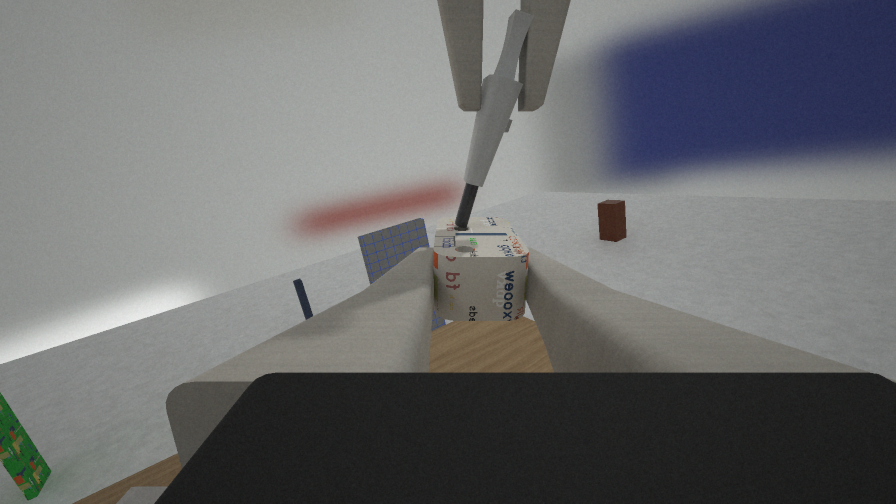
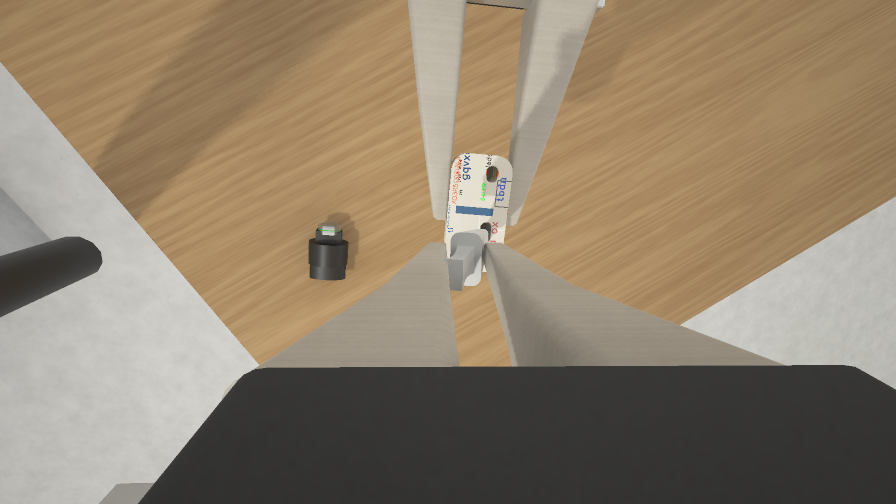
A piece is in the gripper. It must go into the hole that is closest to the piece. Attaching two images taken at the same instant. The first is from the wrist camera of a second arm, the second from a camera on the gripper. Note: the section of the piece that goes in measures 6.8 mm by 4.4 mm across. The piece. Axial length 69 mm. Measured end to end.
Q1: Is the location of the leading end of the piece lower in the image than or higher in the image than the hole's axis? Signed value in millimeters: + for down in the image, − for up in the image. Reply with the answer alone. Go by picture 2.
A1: 2.0

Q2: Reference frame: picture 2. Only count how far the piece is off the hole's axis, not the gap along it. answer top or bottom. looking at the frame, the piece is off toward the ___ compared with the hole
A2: bottom

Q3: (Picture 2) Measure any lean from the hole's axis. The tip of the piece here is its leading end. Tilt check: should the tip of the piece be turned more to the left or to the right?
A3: left

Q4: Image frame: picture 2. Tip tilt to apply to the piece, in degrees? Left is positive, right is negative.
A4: +15°

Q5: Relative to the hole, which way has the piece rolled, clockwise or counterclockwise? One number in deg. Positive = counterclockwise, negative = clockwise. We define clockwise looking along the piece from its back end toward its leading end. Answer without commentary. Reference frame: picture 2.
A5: 4

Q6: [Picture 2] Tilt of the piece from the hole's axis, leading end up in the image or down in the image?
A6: down

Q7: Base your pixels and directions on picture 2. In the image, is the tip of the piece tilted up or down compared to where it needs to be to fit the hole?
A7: down
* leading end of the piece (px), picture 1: x=460, y=225
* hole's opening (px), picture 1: x=461, y=228
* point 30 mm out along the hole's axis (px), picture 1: x=462, y=142
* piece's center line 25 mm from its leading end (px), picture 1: x=480, y=157
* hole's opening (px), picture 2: x=485, y=230
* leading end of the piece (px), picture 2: x=486, y=234
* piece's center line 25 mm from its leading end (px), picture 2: x=477, y=245
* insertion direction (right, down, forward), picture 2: [-0.02, -0.26, 0.96]
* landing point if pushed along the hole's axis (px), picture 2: x=485, y=234
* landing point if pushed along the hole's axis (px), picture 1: x=460, y=227

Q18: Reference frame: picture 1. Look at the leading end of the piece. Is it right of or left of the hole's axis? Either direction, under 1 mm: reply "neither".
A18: neither
